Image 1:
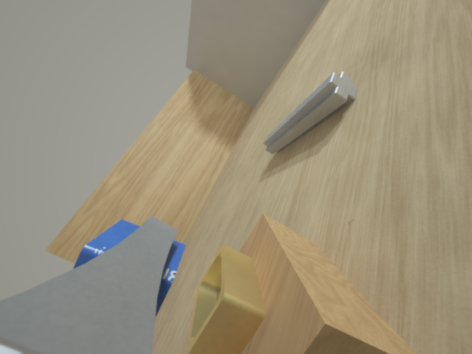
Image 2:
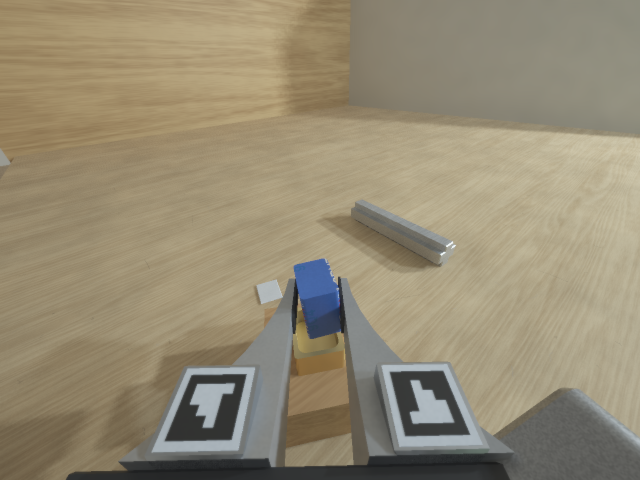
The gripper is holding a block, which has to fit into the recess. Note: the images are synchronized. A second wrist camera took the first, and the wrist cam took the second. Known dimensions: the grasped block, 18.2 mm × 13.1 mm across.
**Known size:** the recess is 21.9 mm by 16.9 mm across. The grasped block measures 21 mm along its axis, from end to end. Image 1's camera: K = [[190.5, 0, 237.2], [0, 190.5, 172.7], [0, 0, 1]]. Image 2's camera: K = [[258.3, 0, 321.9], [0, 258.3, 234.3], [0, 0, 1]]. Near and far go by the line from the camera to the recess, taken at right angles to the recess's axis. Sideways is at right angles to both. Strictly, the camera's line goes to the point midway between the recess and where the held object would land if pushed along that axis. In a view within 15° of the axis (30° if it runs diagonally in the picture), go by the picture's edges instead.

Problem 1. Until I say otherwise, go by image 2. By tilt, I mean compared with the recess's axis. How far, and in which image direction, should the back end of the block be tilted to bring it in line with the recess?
4° to the right
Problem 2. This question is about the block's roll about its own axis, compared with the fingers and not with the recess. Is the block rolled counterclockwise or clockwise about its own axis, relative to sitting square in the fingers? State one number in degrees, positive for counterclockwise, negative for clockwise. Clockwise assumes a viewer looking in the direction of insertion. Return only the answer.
12
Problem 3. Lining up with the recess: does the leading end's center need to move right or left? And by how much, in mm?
left, 2.5 mm
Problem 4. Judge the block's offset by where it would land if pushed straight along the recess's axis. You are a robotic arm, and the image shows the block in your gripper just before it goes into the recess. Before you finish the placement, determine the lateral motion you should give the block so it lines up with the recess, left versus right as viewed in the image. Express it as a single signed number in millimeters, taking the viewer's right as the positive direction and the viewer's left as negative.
-2.5 mm
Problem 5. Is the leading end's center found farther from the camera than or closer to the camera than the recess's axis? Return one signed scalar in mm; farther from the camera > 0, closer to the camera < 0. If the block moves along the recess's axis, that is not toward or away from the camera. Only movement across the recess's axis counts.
-4.3
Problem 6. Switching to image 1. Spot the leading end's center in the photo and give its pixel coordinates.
(171, 278)
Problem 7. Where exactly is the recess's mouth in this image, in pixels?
(208, 289)
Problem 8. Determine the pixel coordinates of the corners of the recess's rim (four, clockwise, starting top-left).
(221, 249), (220, 295), (189, 346), (199, 285)
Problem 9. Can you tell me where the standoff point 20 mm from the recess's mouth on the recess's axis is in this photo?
(149, 263)
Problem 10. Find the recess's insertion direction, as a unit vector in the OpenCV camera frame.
[0.86, 0.49, 0.15]
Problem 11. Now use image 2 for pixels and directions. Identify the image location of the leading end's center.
(320, 316)
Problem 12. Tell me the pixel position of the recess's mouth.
(315, 327)
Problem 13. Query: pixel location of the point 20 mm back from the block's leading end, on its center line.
(314, 279)
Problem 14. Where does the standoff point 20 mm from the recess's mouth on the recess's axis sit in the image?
(313, 295)
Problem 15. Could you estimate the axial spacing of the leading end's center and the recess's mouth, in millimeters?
12.5 mm
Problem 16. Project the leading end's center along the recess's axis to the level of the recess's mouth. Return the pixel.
(321, 335)
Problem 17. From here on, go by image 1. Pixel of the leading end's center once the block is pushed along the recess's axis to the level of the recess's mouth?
(210, 296)
